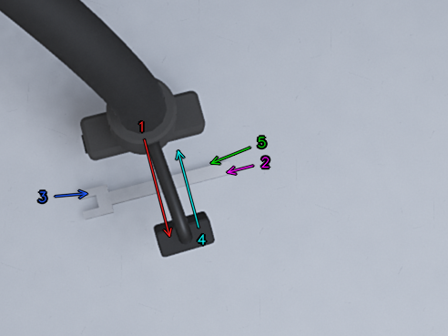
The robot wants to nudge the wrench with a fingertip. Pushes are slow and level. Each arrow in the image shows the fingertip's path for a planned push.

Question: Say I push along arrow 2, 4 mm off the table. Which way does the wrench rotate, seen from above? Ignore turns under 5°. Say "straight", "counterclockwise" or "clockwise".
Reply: straight
